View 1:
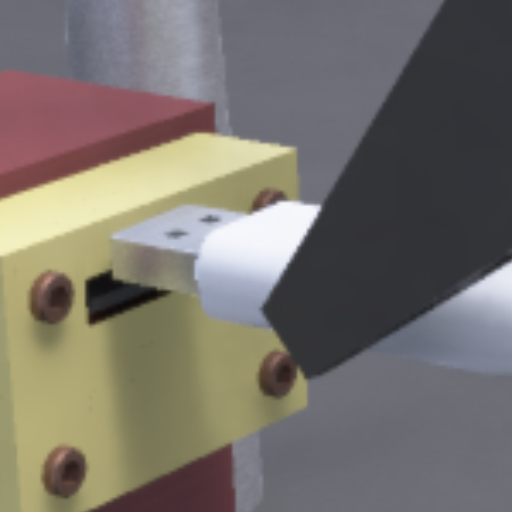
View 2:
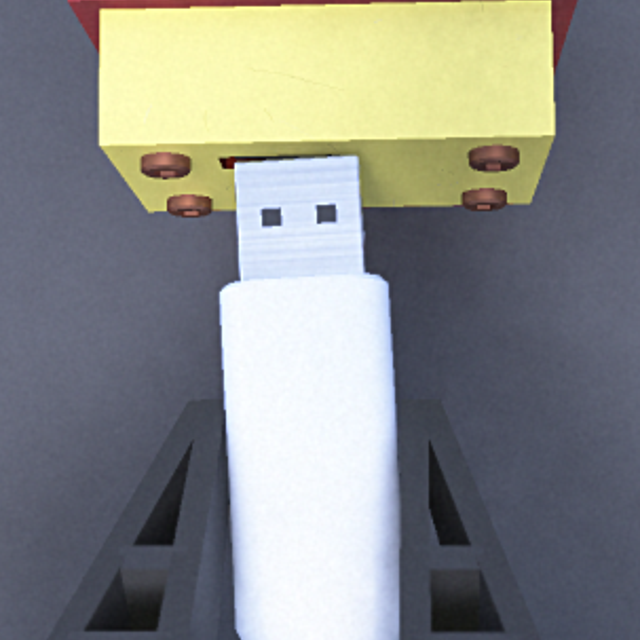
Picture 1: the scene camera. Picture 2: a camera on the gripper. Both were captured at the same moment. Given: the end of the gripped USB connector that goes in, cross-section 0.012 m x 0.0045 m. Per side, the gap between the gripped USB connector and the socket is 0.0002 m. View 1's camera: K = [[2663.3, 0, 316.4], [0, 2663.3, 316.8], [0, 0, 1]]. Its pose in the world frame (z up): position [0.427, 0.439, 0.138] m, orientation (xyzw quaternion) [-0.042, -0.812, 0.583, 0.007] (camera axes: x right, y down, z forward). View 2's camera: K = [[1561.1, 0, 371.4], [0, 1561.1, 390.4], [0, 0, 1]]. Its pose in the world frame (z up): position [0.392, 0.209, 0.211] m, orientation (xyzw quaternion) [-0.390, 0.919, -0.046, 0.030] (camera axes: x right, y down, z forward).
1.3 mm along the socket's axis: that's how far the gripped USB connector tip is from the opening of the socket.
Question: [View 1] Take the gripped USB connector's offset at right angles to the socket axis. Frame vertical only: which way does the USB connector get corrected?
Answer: Toward the bottom

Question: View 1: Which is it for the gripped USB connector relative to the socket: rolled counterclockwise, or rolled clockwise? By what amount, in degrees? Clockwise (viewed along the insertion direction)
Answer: counterclockwise, 0.6°

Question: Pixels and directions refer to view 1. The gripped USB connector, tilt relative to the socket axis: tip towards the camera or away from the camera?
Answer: towards

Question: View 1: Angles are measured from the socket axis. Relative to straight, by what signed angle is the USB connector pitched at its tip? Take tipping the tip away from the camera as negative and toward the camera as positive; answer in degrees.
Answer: +2.1°
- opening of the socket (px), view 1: (129, 286)
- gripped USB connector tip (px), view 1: (149, 240)
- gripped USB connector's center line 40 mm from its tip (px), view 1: (495, 304)
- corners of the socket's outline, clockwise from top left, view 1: (84, 279), (169, 246), (172, 293), (87, 327)
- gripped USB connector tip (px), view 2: (297, 163)
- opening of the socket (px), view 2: (281, 161)
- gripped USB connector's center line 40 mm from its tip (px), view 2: (320, 576)
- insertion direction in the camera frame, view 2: [-0.02, -0.99, 0.11]
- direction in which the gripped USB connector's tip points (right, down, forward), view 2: [-0.06, -0.99, 0.11]
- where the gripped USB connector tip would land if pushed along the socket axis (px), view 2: (297, 150)
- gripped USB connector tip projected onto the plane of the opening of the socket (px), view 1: (139, 238)
